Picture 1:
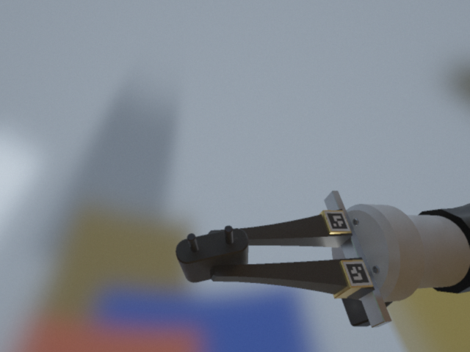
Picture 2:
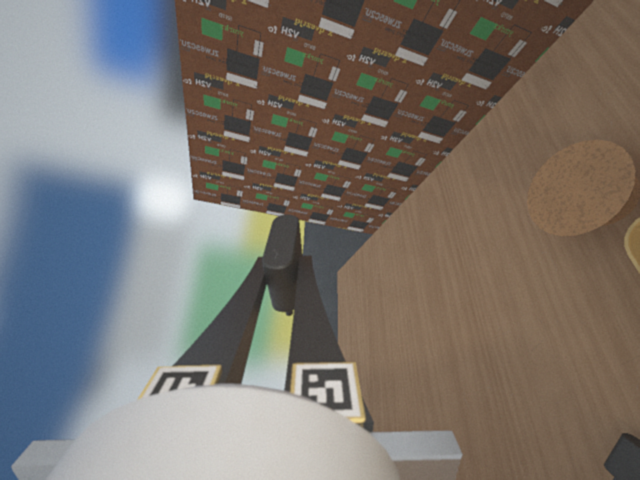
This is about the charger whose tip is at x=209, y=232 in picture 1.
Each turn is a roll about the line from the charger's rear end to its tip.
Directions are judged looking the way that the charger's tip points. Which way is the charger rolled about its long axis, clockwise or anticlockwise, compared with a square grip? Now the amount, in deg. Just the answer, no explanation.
clockwise, 4°

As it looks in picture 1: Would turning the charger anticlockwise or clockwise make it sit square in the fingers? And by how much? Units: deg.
clockwise, 4°

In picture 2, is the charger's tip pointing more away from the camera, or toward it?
away

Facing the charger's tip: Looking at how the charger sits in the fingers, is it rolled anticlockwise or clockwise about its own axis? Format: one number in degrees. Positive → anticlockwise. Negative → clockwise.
4
